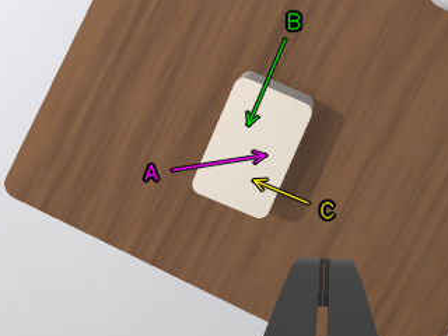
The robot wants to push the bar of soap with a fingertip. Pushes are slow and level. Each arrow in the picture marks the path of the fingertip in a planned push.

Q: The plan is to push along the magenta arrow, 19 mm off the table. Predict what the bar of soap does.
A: It slides, and turns counterclockwise by about 35° (seen from above).

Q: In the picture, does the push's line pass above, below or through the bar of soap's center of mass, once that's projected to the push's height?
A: Below it

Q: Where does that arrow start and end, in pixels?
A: From (171, 170) to (265, 155)
